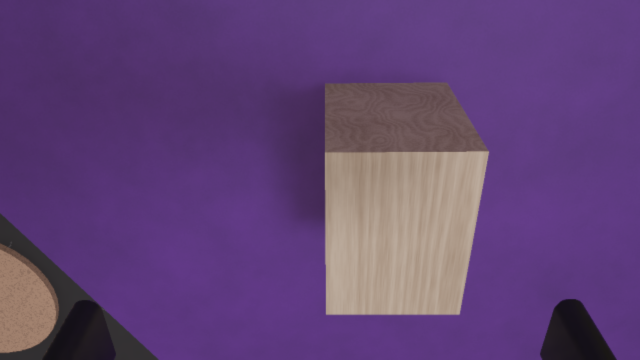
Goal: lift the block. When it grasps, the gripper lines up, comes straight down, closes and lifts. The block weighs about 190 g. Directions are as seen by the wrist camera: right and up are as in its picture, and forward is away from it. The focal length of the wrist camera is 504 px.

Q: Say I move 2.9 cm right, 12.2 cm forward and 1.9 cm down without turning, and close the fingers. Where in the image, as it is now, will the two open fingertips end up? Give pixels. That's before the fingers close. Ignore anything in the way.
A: [280, 292] and [490, 291]

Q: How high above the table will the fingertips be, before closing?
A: 5.2 cm

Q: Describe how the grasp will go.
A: It's held firmly, and lifts cleanly.
